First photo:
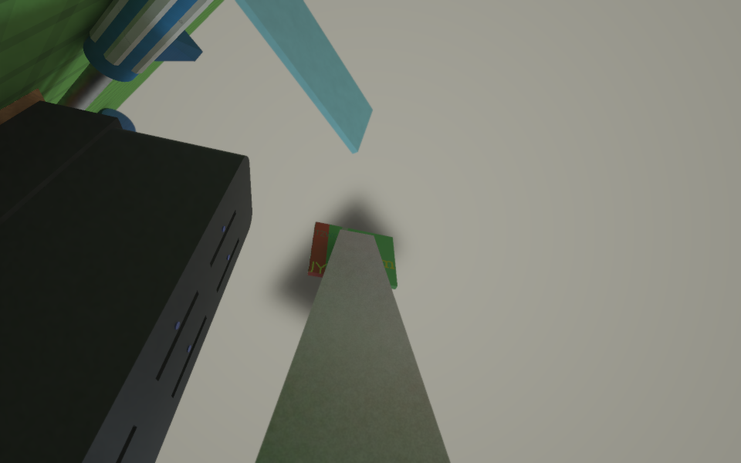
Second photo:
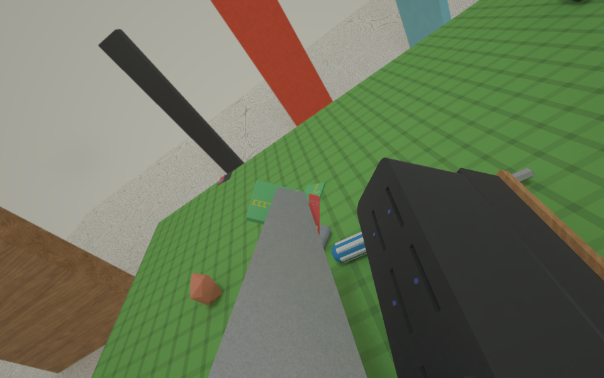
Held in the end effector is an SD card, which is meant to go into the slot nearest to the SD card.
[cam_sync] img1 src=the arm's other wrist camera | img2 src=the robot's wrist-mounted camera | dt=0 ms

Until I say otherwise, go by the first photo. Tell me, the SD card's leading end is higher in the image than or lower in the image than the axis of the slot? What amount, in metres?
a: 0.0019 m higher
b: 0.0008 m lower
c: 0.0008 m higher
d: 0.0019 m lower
a
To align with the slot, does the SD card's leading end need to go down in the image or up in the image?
Down
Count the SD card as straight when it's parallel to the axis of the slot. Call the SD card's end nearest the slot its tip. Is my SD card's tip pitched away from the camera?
No.
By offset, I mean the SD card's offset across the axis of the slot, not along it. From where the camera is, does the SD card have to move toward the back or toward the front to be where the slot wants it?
front
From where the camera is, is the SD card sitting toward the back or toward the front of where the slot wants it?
back
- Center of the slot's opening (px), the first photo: [224, 236]
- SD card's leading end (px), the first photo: [311, 246]
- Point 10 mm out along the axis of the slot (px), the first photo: [254, 241]
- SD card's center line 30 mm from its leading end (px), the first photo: [389, 260]
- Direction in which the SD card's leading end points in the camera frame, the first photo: [-0.95, -0.20, -0.23]
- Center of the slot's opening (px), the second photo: [378, 229]
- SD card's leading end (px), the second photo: [318, 215]
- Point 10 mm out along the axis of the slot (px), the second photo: [358, 226]
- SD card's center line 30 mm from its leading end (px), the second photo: [255, 199]
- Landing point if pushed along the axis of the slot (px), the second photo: [377, 225]
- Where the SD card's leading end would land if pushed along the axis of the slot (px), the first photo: [226, 231]
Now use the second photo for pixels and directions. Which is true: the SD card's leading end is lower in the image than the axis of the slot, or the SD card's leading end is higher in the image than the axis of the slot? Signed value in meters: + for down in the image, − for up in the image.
-0.0018
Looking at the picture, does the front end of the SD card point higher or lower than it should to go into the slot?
lower
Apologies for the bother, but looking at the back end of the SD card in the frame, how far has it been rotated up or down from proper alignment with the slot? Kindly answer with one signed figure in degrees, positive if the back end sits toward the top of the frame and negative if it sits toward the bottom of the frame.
+4.5°
